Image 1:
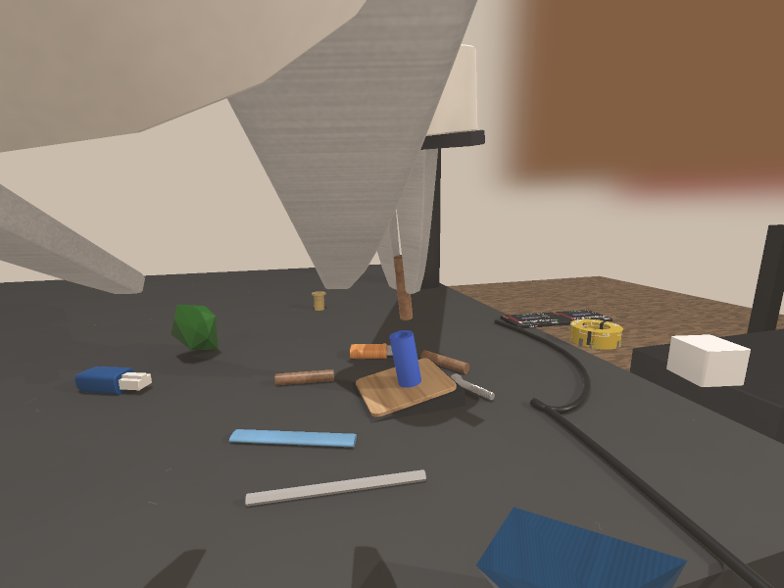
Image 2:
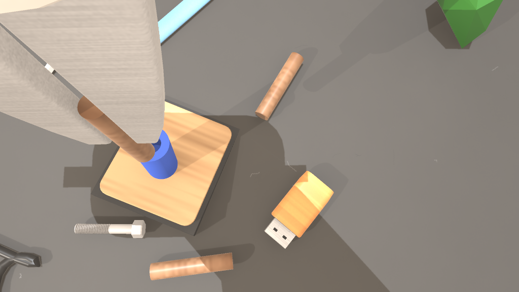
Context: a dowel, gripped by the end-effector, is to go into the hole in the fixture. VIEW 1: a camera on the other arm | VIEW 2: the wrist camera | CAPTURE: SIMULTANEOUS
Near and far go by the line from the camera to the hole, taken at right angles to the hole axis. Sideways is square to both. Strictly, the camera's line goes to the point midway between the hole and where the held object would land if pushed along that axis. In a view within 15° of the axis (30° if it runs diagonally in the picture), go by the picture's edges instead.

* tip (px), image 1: [406, 317]
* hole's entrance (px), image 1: [401, 335]
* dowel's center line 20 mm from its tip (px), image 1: [403, 288]
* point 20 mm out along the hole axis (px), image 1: [395, 305]
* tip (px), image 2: [144, 152]
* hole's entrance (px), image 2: [150, 143]
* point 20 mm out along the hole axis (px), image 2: [140, 125]
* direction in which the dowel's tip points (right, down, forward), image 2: [0.00, 0.32, 0.95]
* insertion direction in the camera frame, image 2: [-0.13, 0.31, 0.94]
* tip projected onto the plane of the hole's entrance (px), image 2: [148, 159]
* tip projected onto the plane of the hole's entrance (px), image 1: [408, 331]
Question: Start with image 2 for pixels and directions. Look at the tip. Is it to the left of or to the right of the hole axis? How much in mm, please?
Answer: 3.7 mm left
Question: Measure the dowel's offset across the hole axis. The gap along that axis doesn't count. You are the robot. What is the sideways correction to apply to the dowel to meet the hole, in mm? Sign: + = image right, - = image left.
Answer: +3.7 mm
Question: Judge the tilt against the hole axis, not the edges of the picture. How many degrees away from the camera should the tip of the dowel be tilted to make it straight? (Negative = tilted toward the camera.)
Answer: 5°
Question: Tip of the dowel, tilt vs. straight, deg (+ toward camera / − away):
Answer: 5°
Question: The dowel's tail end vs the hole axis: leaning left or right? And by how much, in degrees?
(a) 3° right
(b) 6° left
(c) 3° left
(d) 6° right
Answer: b
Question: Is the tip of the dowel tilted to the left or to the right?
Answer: The tip is tilted to the right.
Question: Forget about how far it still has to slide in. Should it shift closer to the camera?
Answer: No
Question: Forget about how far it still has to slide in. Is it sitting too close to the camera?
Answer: Yes
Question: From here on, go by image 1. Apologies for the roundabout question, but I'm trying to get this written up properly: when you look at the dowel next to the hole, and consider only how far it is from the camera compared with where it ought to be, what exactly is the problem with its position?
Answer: It's too far from the camera
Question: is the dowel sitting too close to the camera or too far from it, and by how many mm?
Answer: too far from the camera, 4.2 mm
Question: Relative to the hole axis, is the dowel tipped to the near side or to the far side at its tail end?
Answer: near side
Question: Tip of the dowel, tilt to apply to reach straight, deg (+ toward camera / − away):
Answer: 7°
